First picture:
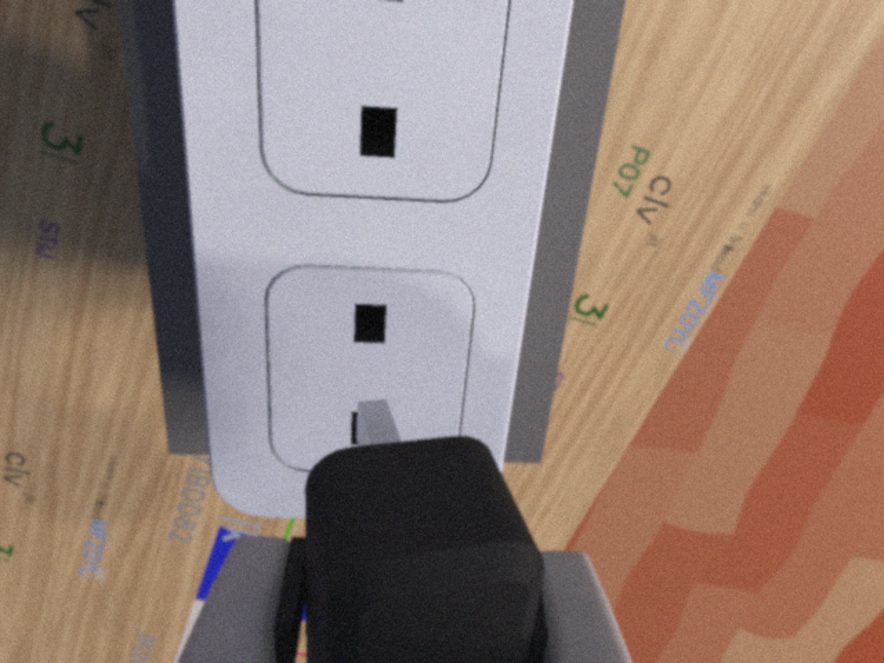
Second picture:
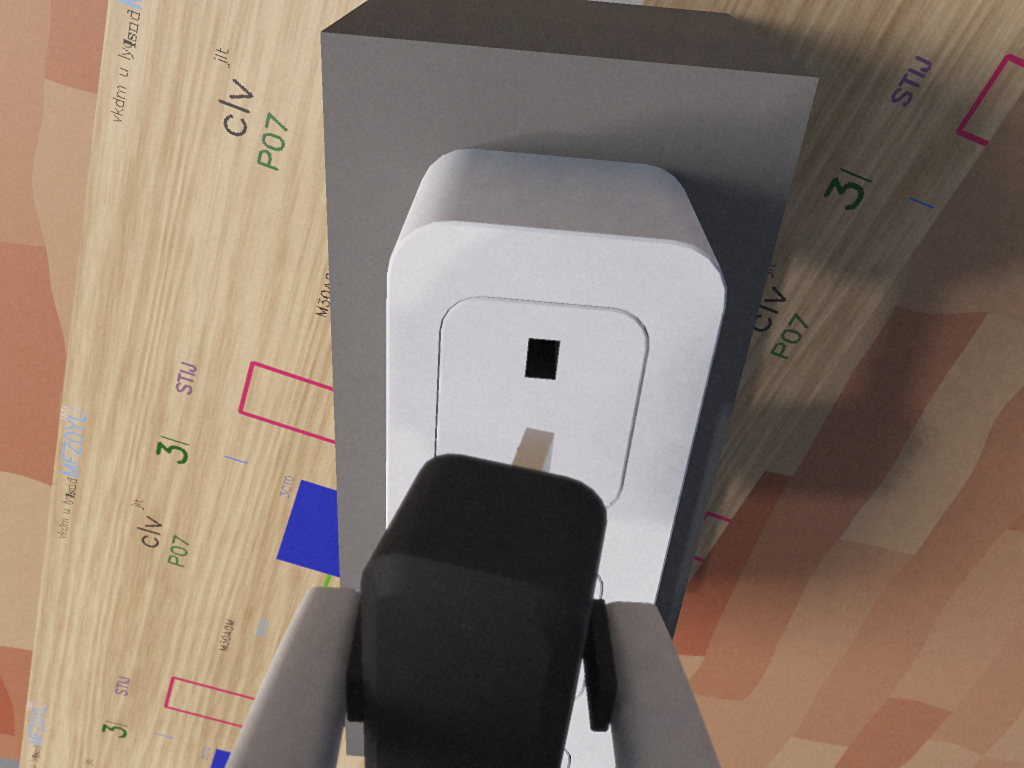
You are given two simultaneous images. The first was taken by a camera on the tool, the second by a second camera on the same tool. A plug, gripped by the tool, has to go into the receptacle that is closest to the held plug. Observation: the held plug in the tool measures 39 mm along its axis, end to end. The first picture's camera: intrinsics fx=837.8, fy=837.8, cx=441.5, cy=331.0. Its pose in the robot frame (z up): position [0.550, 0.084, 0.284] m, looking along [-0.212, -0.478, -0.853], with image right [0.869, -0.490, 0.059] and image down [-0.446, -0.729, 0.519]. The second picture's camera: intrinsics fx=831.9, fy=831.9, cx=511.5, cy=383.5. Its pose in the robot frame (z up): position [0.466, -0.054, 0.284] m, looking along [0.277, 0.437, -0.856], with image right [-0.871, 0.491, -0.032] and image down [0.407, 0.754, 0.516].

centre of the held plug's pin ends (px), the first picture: (367, 476)
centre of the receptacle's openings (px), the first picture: (367, 378)
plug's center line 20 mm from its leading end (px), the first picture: (397, 578)
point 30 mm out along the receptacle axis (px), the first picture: (364, 497)
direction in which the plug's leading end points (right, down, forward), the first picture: [-0.26, -0.51, 0.82]
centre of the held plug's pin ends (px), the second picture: (531, 507)
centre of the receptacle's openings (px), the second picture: (535, 414)
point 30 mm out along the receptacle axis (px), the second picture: (534, 530)
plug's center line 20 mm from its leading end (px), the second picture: (498, 605)
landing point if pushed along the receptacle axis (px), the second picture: (533, 413)
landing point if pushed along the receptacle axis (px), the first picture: (370, 379)
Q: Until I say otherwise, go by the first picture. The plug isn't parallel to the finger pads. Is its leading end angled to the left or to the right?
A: left
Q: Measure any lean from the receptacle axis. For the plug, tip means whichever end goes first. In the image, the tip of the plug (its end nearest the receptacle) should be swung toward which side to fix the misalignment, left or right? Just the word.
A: right
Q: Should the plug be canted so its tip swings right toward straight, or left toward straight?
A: Right
